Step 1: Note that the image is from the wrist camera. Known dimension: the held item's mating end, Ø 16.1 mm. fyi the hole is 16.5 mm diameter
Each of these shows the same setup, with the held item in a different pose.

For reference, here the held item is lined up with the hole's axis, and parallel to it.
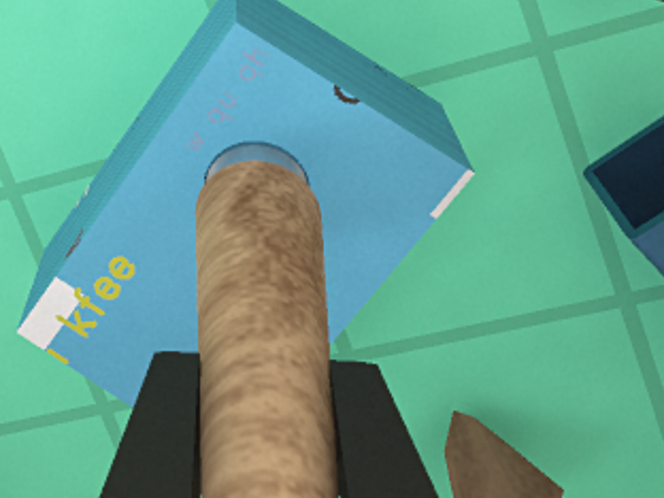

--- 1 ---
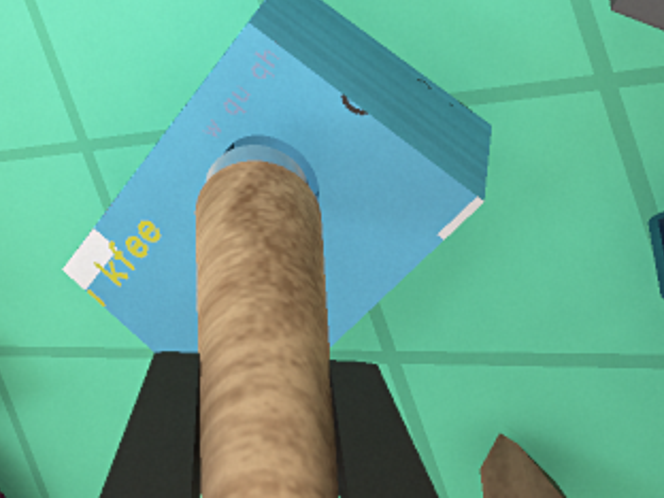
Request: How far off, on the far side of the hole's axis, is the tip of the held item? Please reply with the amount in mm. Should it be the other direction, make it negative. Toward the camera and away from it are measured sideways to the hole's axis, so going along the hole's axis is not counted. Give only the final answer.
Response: -2.5
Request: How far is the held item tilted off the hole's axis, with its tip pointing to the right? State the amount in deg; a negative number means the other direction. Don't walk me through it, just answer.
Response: -15
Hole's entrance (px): [268, 181]

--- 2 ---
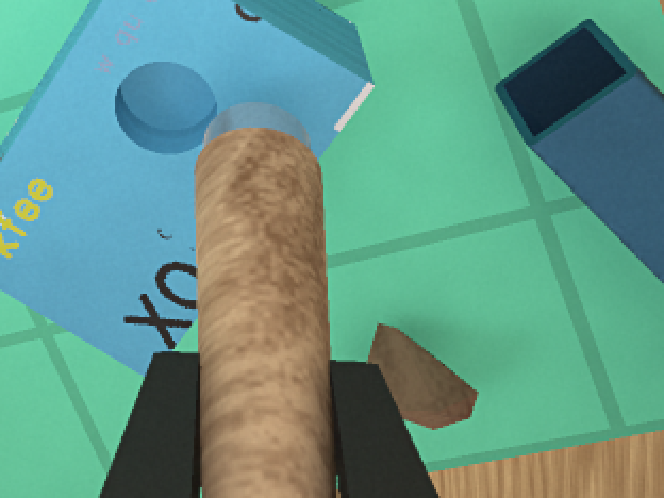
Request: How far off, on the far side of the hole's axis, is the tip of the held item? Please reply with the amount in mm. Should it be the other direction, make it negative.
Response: 2.1
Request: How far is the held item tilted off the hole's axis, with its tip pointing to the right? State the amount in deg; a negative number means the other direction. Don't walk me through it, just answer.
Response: -1
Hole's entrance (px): [165, 108]
